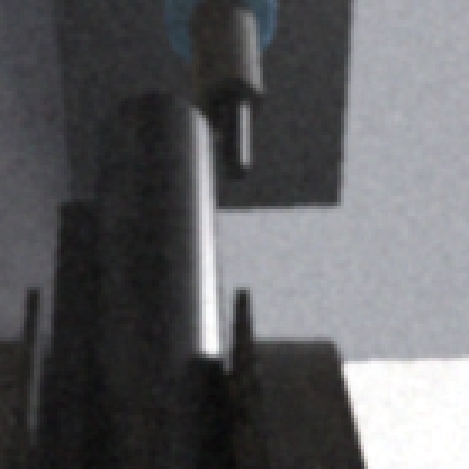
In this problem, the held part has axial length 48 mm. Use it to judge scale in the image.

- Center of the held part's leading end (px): (152, 142)
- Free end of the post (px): (235, 169)
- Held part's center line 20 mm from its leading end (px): (155, 306)
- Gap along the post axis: 3 mm
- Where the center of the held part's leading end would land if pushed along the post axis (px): (152, 121)
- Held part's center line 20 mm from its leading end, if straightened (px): (155, 306)
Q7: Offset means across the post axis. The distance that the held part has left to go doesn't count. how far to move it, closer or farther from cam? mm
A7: farther, 5 mm
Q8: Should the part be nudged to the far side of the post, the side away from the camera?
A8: Yes
